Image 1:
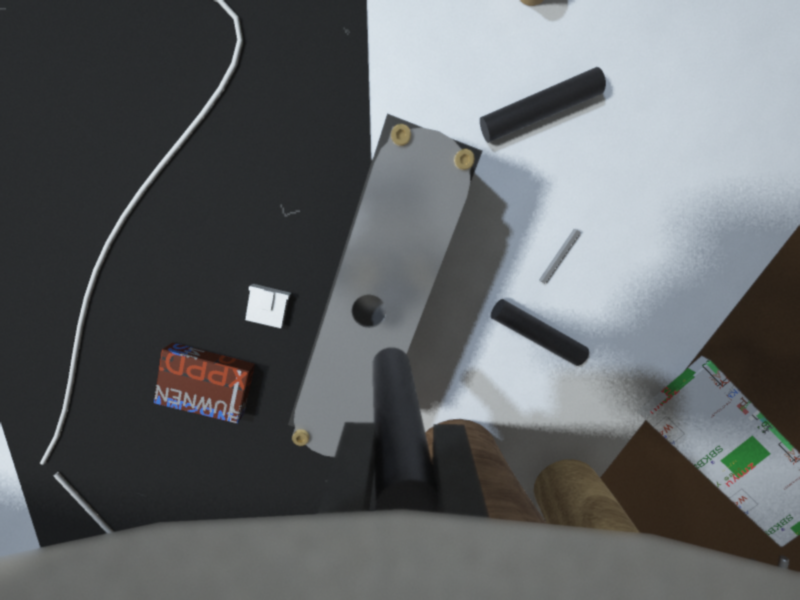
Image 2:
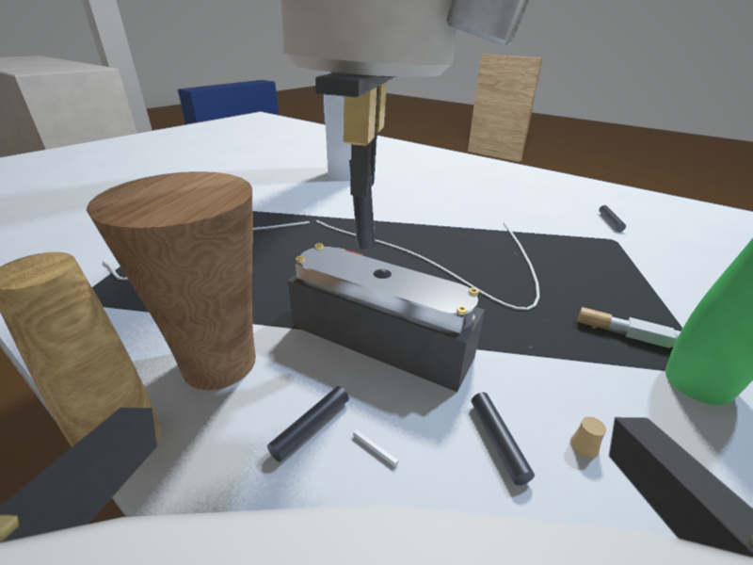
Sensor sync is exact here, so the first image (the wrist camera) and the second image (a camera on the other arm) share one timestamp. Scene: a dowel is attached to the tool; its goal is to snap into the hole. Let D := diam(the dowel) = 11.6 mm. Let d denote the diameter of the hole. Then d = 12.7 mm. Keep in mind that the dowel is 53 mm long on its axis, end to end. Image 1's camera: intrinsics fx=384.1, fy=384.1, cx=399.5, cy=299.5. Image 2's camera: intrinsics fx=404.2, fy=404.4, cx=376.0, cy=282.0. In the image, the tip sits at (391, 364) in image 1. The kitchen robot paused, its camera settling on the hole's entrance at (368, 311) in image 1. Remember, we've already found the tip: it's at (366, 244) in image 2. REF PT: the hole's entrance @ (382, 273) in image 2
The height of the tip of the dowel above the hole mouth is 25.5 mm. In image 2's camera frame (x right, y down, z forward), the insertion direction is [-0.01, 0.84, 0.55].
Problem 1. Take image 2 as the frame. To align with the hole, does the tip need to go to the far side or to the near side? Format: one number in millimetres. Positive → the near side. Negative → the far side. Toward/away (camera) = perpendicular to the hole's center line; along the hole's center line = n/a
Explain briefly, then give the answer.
Image 2: tip at (366, 244), hole at (382, 273)
Image 1: tip at (391, 364), hole at (368, 311)
Let g be the gap along the axis, d the offset away from image 2's camera, and s the offset to the right in image 2
s ≈ -10.7 mm
In image 2 it looks 18.1 mm out along the axis: 0.85 g + 0.53 d + 0.01 s = 18.1
In image 1 it looks 9.9 mm across the axis (right is positive): -0.93 d - 0.36 s = 9.9
Solving: g = 25.5 mm, d = -6.5 mm
Answer: -6.5
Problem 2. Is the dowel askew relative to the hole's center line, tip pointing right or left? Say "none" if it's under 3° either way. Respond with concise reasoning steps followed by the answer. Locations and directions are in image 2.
Tip at (366, 244)
30 mm back along its center line: (362, 199)
If it were straight, that would be at (366, 198)
The difference has a component of 3.6 px left
At about 1.72 px/mm, that's 3.6 / 1.72 = 2.1 mm
Its rear end leans asin(2.1 / 30) = 4° that way, so its tip points right
Answer: right
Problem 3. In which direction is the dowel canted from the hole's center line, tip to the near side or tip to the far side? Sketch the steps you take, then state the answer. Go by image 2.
If it were straight, the dowel would be seen about 62° from end-on
It's seen about 60° from end-on
Its rear end leans 62 - 60 = 2° to the near side, so its tip points to the far side
Answer: far side
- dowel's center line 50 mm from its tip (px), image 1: (406, 492)
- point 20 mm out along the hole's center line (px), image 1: (365, 329)
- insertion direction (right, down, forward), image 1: [-0.02, -0.26, 0.97]
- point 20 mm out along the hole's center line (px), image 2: (382, 247)
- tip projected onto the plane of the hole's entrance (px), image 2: (366, 278)
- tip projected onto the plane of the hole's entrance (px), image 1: (391, 335)
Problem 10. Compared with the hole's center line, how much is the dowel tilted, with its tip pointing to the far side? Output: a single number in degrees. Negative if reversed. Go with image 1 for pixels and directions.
-3
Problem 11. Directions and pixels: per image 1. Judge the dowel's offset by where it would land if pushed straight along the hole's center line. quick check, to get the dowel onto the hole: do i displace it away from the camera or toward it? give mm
toward the camera, 8.6 mm
